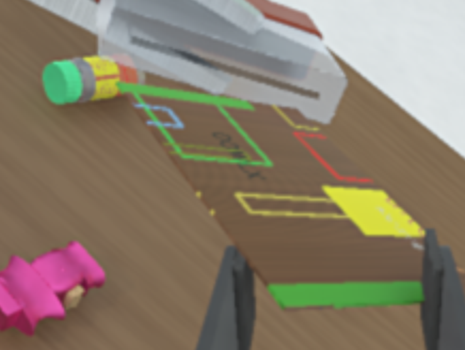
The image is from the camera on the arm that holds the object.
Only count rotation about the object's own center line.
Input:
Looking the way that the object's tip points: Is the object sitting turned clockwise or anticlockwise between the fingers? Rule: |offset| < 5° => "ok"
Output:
clockwise

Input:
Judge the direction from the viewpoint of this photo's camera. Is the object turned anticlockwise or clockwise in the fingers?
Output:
clockwise

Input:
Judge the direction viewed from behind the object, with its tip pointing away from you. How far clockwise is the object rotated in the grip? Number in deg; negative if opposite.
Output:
26

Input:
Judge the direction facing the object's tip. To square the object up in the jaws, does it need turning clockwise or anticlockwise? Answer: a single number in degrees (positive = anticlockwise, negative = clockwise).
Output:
-26
